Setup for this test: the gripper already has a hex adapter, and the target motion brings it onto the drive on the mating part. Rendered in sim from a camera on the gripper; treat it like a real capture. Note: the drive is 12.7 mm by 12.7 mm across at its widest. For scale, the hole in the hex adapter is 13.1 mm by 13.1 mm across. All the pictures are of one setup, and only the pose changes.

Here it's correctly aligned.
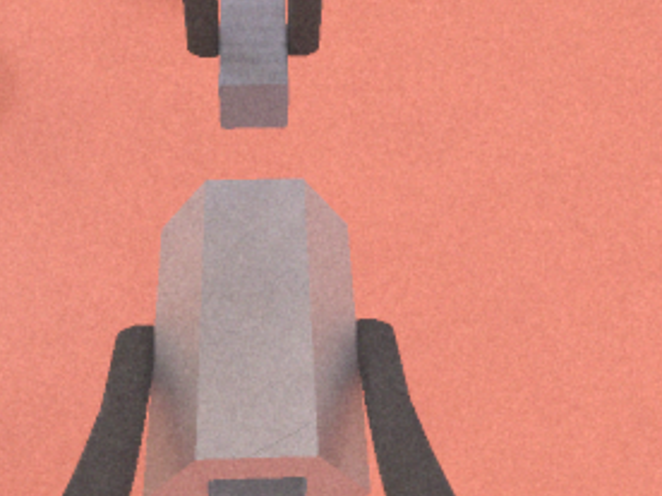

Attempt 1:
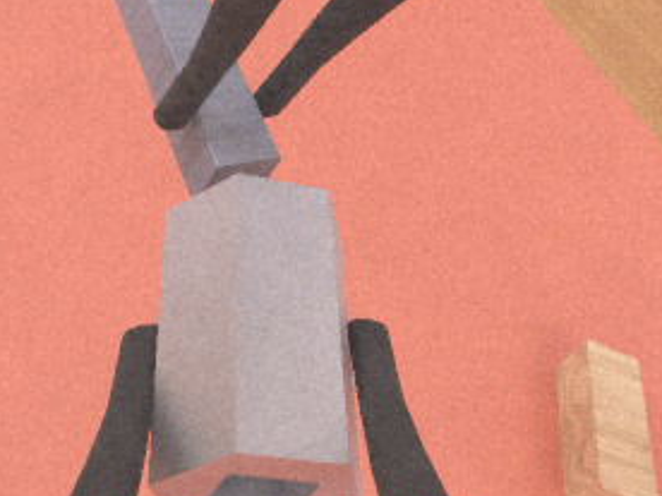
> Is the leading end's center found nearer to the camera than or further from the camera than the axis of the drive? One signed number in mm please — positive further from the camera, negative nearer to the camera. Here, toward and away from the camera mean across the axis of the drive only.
-0.1
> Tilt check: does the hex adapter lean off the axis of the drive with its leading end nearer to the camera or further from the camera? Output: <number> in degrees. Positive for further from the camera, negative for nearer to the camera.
+13.1
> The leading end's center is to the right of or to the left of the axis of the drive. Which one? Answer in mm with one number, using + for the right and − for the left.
+0.1

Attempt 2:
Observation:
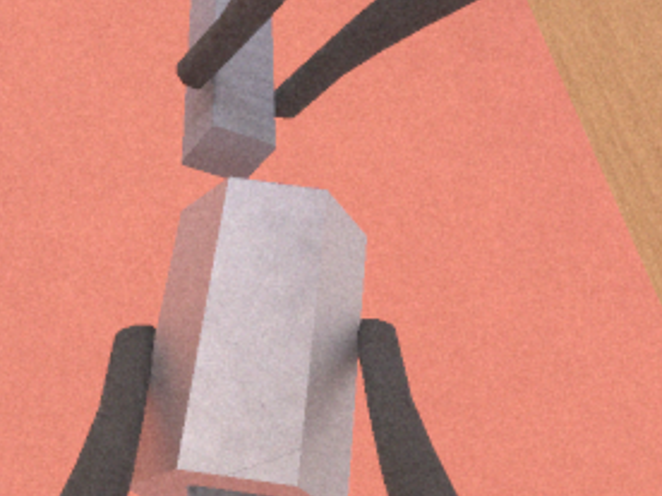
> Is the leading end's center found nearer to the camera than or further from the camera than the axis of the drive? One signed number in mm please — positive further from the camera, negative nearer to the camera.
-1.2
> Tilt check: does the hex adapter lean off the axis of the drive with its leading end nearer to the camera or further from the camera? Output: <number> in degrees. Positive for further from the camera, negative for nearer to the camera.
-6.0
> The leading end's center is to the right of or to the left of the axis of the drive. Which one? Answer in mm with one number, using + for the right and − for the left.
+7.7

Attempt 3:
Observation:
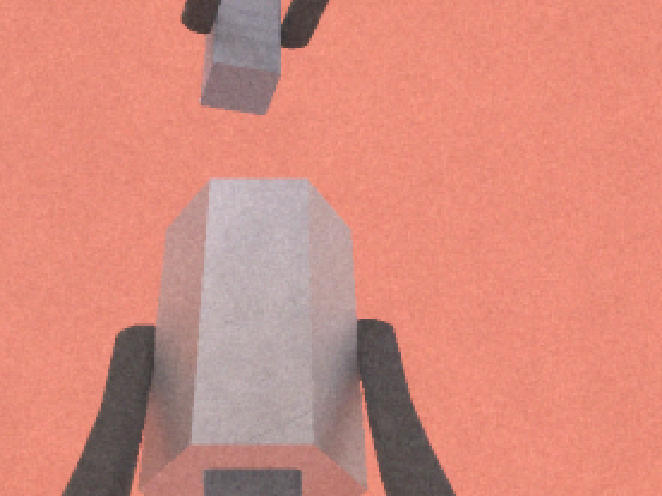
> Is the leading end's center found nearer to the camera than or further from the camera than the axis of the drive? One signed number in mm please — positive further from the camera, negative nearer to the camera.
+2.8
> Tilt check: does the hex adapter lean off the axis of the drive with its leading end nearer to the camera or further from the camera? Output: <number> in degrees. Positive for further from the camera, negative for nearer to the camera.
+3.8
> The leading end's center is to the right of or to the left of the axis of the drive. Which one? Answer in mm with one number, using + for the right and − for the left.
+4.1

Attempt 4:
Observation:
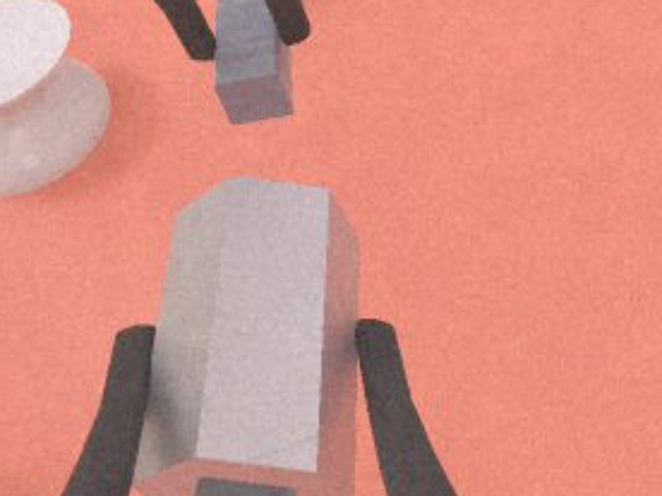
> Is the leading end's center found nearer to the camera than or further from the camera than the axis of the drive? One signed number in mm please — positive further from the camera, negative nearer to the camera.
-5.0
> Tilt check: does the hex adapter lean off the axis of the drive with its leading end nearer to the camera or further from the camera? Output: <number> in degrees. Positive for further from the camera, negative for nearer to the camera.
-1.6
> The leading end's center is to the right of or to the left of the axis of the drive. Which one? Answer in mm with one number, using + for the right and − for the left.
+2.2
